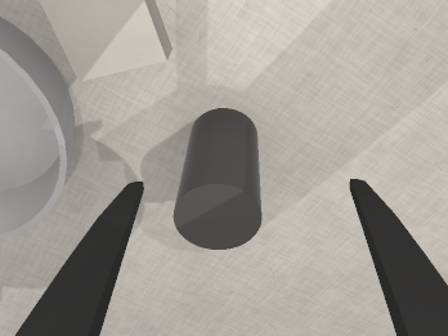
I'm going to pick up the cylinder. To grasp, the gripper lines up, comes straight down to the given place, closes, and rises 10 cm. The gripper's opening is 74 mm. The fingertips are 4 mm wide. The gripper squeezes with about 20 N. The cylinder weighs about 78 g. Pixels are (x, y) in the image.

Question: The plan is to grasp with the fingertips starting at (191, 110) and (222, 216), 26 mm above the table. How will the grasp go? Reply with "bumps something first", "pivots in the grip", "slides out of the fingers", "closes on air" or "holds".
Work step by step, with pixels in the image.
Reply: Way in: clear.
The fingers overlap it by 41 mm from their tips.
Width at the pads: 39 mm
Once gripped, the pads press on it about 15° from head-on.
Weight: about 78 g
Center of mass: (221, 172), 8 mm horizontally from the middle of where it's gripped
The pads can hold that.
Answer: holds
